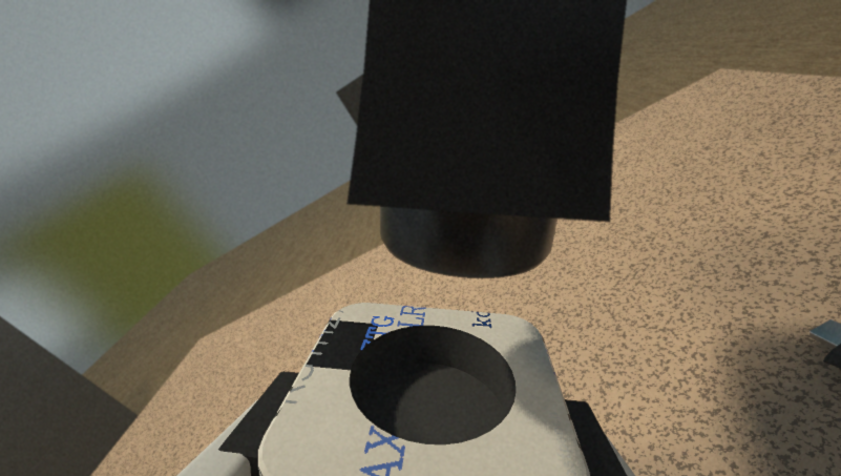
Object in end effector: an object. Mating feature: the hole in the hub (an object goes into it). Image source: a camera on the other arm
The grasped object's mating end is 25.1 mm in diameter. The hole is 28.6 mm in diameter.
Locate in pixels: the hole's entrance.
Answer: [432, 373]
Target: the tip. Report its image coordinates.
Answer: [463, 241]
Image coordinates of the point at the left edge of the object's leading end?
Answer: [386, 235]
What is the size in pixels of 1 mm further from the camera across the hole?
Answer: 4.0
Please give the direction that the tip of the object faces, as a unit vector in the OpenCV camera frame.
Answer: [-0.04, 0.91, 0.40]
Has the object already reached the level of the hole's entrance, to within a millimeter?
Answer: No
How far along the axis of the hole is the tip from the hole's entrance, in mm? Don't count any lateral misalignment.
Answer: 24.5 mm
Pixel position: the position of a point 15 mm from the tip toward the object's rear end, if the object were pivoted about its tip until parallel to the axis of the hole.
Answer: [473, 138]
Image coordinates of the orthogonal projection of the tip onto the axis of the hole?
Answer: [441, 243]
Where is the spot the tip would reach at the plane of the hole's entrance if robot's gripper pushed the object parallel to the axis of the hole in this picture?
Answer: [451, 369]
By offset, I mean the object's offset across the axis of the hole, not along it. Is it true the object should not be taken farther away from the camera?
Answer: Yes
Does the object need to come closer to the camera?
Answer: Yes.
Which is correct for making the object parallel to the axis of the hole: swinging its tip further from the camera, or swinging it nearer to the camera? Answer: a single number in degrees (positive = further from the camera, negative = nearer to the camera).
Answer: 0
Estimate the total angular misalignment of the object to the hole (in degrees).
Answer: 0
